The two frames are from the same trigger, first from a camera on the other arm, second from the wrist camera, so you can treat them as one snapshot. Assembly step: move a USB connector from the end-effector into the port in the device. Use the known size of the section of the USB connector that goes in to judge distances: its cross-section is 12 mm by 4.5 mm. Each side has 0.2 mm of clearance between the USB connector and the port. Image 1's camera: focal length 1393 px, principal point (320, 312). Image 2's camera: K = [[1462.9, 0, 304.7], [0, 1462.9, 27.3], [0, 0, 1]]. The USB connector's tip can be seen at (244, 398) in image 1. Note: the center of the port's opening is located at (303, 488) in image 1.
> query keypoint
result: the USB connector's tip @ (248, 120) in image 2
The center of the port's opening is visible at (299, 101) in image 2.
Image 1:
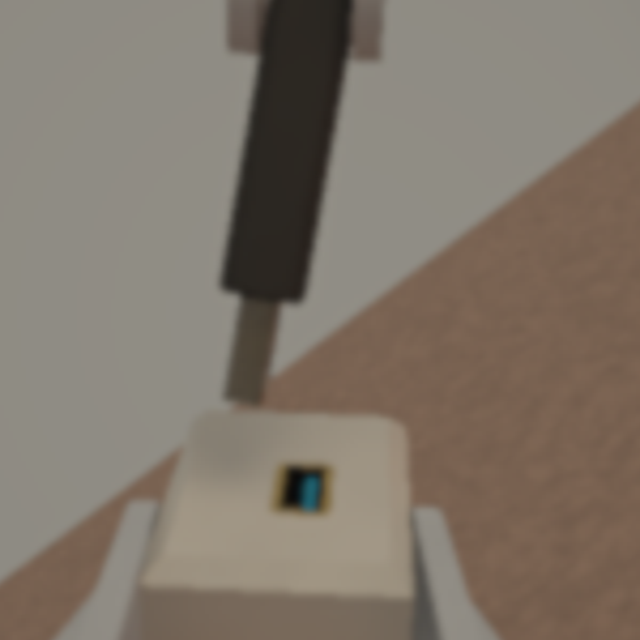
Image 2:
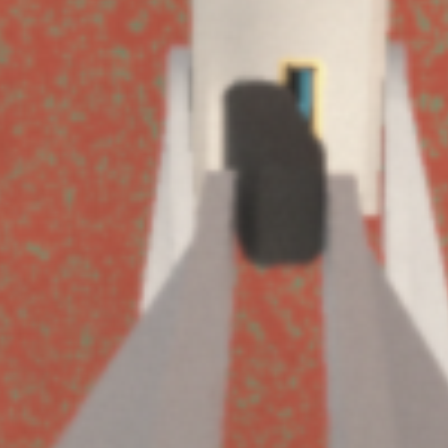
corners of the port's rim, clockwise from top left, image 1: (285, 465), (325, 467), (321, 512), (278, 510)
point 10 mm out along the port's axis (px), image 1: (305, 407)
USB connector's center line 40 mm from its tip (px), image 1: (305, 53)
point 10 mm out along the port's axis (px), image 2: (298, 131)
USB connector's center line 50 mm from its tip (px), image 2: (289, 213)
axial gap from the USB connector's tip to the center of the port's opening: 1.02 cm
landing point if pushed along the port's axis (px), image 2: (252, 90)
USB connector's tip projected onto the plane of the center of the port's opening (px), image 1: (243, 479)
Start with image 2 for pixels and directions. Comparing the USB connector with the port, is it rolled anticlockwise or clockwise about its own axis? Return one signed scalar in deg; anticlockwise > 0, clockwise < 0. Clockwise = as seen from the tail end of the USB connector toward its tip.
0
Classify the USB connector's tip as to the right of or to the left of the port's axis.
left
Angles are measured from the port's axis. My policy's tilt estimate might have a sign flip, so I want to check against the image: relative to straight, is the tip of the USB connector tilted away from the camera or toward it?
The tip is tilted away from the camera.
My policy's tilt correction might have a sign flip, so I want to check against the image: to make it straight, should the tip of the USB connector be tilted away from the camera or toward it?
The tip should be tilted toward the camera.
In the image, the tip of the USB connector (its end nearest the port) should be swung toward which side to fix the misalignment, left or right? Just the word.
right
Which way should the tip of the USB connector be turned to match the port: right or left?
Right
